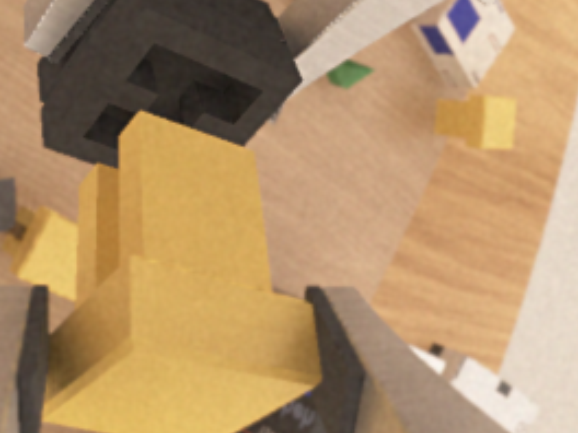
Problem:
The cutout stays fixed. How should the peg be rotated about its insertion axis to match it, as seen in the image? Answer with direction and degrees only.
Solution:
clockwise 4 degrees

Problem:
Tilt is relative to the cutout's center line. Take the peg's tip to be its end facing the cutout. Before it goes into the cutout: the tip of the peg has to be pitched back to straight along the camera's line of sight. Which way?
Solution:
Away from the lens

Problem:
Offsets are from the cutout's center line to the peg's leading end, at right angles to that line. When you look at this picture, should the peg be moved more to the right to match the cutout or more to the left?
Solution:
right

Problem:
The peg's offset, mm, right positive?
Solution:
-3.1 mm

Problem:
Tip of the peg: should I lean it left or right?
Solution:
Left.

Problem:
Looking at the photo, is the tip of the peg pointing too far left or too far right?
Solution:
It's pointing too far right.

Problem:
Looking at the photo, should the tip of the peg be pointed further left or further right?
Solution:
It should be pointed further left.

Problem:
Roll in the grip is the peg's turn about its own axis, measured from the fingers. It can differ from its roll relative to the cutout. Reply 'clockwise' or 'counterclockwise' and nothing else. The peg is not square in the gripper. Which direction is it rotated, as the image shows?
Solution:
clockwise

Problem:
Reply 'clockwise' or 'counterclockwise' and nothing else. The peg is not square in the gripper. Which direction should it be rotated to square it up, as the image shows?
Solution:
counterclockwise

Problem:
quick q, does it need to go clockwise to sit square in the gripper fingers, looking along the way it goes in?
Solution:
no
